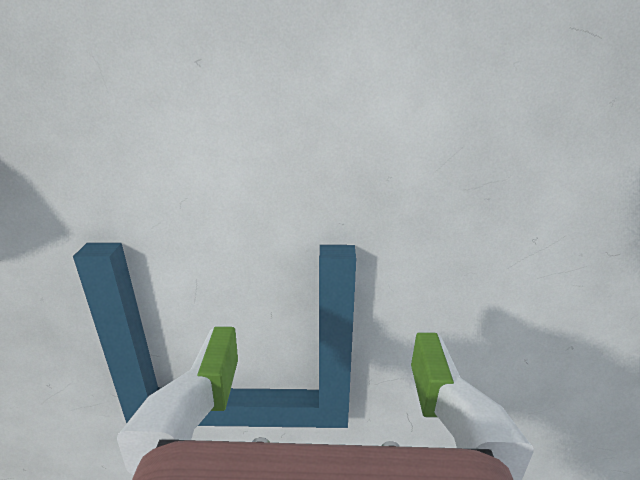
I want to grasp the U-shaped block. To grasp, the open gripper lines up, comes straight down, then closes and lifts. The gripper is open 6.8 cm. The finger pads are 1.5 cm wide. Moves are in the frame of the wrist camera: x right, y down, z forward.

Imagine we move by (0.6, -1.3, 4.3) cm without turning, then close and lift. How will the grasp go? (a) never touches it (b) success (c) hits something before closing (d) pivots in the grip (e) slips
b

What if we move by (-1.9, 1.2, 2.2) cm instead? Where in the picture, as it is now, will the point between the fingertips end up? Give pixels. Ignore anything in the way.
(281, 360)

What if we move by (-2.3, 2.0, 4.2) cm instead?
(277, 366)

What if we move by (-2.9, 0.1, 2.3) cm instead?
(257, 335)
